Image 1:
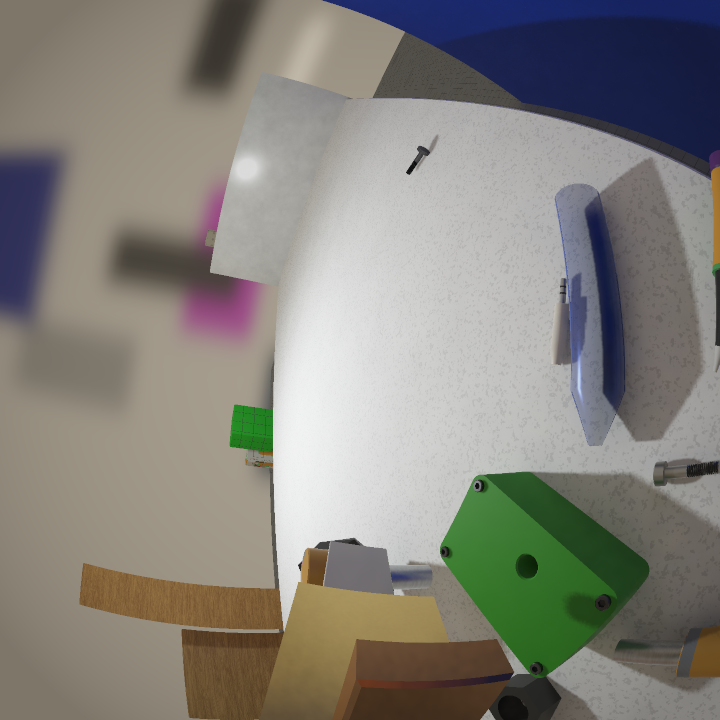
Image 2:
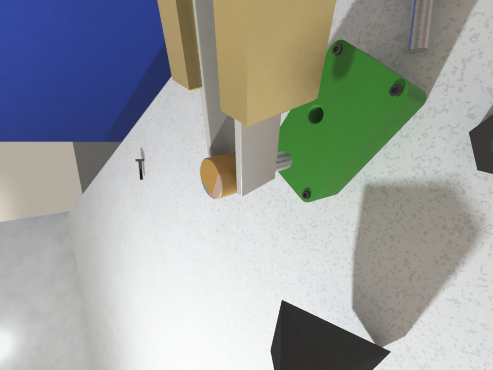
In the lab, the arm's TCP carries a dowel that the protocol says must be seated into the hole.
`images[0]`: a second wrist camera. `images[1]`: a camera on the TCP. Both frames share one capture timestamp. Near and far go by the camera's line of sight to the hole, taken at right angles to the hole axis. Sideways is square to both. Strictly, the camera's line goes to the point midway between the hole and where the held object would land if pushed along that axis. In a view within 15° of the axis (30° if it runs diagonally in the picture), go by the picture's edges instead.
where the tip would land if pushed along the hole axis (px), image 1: (480, 564)
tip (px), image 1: (426, 576)
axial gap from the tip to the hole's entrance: 29.8 mm
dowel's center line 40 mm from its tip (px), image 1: (327, 574)
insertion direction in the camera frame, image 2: [0.73, -0.11, 0.68]
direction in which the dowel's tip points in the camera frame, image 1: [0.96, 0.21, 0.20]
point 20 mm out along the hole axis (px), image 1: (492, 579)
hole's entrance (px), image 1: (526, 567)
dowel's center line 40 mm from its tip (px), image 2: (225, 175)
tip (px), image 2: (285, 159)
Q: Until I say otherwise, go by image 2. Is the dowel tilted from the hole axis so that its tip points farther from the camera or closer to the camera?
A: closer
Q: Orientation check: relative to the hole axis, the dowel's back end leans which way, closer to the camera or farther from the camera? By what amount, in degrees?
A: farther, 6 degrees
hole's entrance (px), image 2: (315, 114)
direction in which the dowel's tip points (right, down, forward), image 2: [0.79, -0.24, 0.57]
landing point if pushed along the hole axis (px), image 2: (314, 157)
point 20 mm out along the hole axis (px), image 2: (296, 112)
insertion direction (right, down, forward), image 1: [0.91, 0.17, 0.37]
